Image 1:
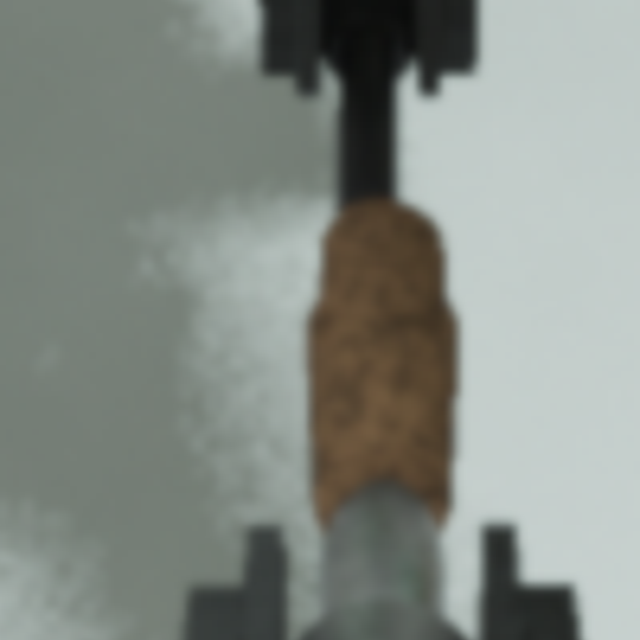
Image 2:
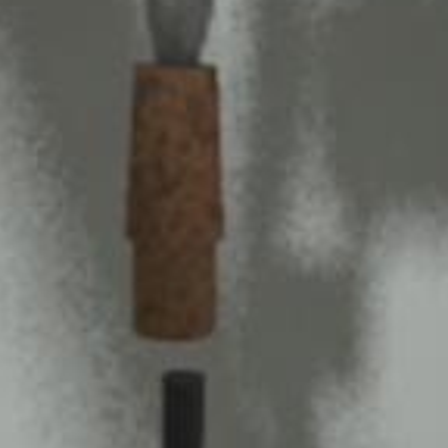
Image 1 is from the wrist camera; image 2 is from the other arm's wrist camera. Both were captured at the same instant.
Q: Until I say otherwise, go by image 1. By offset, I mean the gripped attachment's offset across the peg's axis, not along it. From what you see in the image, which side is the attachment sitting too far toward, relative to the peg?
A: The right
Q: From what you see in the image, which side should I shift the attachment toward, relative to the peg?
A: The left
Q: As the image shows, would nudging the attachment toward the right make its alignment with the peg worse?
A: Yes
